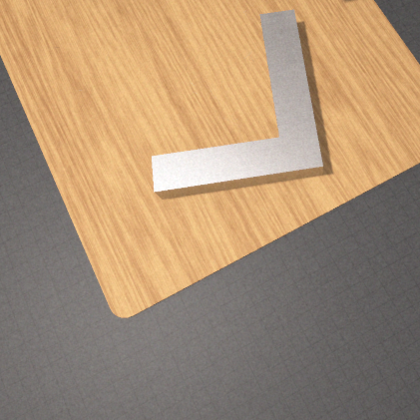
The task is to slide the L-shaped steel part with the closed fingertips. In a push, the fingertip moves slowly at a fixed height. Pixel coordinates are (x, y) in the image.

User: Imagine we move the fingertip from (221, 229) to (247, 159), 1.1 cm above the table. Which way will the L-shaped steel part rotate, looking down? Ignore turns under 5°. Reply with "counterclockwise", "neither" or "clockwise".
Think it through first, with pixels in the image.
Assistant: In the image, it goes mostly up.
The center of mass is at (262, 122).
The push's line passes through the center of mass.
Pushing up, through the center of mass, slides it with almost no turn.
Answer: neither
